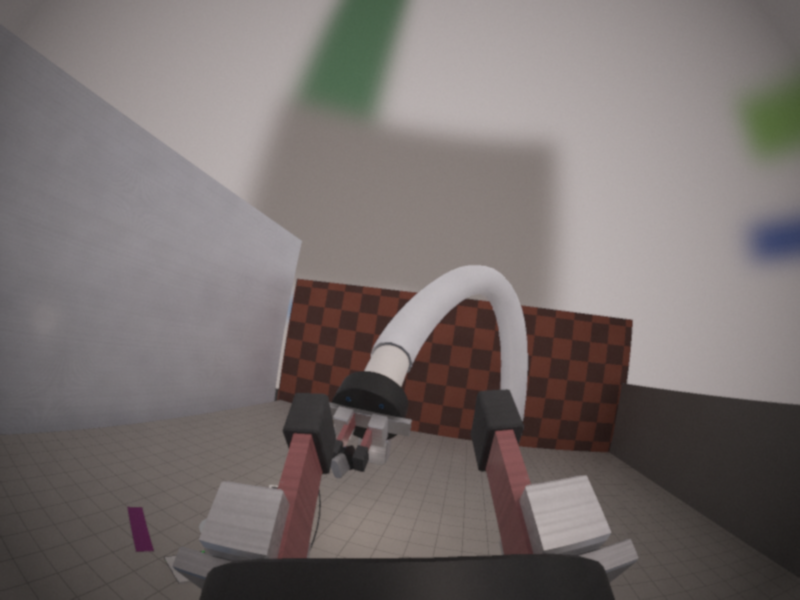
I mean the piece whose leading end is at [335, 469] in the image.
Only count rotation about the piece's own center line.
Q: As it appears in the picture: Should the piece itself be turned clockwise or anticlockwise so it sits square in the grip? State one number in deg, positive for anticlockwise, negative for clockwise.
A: -28

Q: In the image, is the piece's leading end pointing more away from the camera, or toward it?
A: Toward

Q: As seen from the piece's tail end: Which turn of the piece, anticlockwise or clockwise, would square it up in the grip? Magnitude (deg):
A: Anticlockwise, 28°
